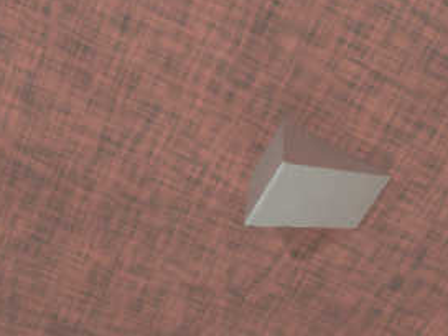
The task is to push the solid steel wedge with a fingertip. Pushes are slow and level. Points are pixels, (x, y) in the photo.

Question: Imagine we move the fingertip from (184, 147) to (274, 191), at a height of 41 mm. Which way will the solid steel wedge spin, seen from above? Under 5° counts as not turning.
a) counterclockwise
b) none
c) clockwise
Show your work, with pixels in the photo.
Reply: In the photo, it goes mostly right.
The center of mass is at (305, 181). Projected to the push's height, it's at (307, 206).
The push's line passes through the center of mass.
Pushing right, through the center of mass, slides it with almost no turn.
Answer: b
